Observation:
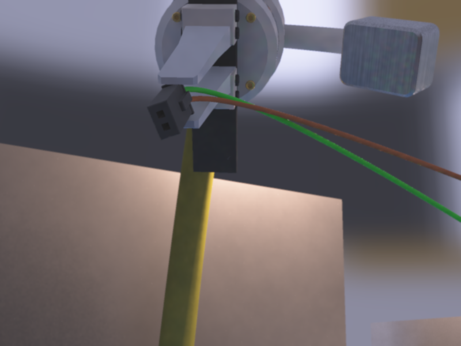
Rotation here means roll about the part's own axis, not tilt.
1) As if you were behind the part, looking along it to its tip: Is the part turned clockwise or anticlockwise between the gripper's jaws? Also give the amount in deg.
Clockwise, 20°
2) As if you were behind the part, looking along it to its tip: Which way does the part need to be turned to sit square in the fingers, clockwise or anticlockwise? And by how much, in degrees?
Anticlockwise, 20°
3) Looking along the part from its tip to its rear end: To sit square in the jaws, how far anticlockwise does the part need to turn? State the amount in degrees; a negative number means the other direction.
-20
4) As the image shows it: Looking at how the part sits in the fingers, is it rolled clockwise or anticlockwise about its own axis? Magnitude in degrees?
Anticlockwise, 20°
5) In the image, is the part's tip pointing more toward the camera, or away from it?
Toward
